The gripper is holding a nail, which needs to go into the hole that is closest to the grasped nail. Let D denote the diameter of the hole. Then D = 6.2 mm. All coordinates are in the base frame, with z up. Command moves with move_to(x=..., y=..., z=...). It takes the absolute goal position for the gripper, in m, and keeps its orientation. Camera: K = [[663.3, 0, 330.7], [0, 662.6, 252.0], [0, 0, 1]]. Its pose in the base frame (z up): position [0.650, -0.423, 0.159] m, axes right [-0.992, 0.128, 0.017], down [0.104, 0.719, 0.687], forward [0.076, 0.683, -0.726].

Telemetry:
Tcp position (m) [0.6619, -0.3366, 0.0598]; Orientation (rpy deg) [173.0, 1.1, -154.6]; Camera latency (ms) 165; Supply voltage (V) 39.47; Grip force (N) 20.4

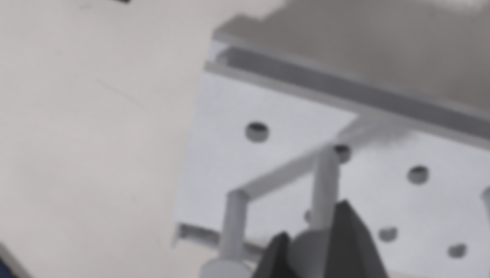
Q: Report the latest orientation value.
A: [173.0, 1.1, -154.6]

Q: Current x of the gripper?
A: 0.6619 m

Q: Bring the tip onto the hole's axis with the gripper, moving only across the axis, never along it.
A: move_to(x=0.6596, y=-0.3318, z=0.0598)
